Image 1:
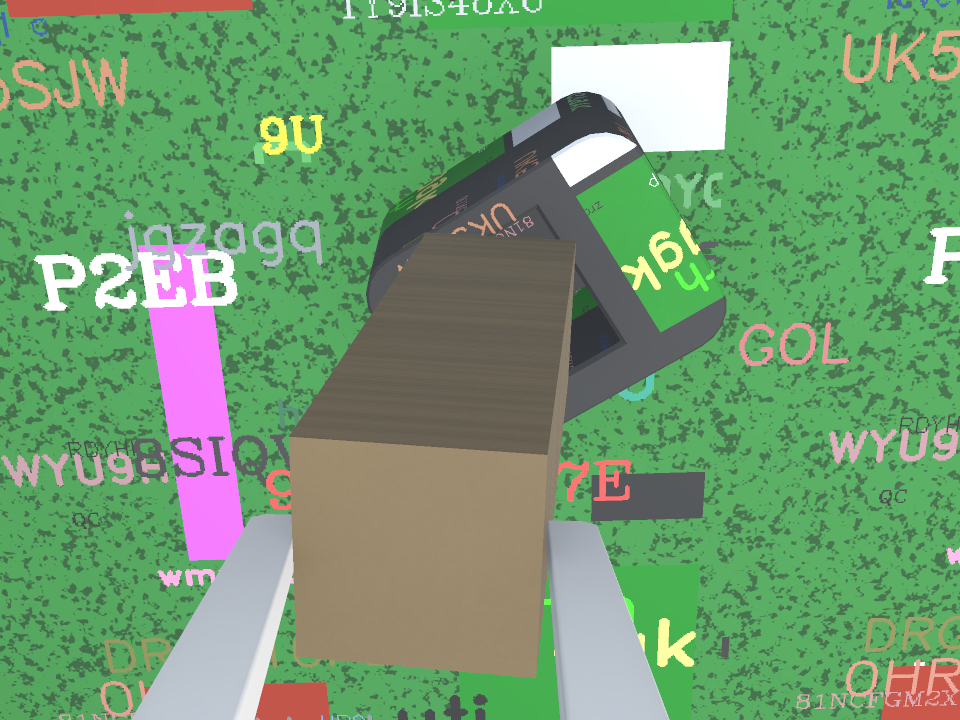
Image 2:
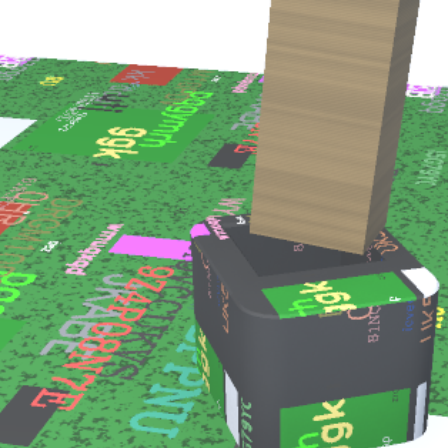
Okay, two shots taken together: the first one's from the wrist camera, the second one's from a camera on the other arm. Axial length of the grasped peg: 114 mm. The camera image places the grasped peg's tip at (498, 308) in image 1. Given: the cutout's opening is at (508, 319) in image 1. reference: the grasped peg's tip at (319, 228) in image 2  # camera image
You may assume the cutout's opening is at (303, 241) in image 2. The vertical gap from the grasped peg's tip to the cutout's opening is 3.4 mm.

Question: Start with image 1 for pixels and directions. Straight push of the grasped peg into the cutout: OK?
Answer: Not yet. Tilt the grasped peg's rear end 6.3° right and 4.9° to the far side, pivoting on its tip. Twist it 33.9° counterclockwise, as seen from its rear end. Shift the grasped peg 2.3 mm right and 4.3 mm to the far side. Then slide it straight in.
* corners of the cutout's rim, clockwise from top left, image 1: (394, 296), (536, 209), (621, 342), (483, 421)
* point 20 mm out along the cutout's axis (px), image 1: (511, 354)
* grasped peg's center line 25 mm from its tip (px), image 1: (486, 343)
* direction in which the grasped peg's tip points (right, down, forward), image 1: [0.11, -0.34, 0.94]
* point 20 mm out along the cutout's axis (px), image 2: (304, 174)
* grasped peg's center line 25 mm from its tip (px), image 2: (330, 142)
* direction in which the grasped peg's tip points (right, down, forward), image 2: [-0.11, 0.85, 0.51]
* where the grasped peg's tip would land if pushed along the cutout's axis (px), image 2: (319, 239)
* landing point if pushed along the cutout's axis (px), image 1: (498, 302)
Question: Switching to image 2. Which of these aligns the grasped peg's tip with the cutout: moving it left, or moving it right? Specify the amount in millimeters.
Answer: 4.7 mm left
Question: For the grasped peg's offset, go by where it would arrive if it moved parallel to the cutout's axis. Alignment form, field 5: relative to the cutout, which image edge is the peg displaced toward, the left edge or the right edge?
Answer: Right edge
